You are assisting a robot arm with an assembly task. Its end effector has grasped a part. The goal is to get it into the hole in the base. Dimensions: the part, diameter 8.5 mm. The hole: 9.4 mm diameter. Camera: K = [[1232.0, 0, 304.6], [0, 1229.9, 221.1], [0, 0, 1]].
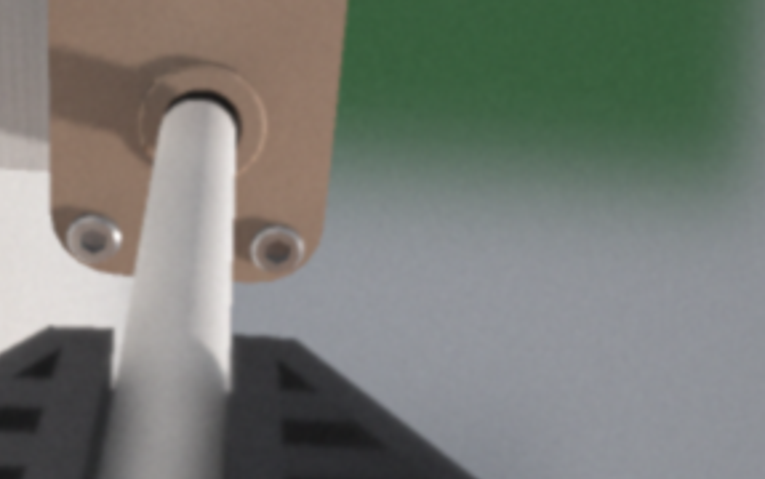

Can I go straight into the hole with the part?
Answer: Yes. It's lined up and straight, so guide it straight in.
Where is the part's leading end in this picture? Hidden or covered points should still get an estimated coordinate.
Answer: (197, 135)
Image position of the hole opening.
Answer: (202, 127)
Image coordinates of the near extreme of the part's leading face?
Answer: (201, 100)
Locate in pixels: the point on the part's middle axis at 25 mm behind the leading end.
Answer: (187, 232)
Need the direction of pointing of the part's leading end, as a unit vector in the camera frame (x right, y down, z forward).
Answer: [-0.04, -0.43, 0.90]
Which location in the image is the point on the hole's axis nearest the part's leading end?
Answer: (201, 136)
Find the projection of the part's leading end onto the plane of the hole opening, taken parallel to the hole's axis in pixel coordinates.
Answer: (198, 126)
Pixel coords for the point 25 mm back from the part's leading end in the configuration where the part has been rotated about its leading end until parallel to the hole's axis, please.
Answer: (187, 232)
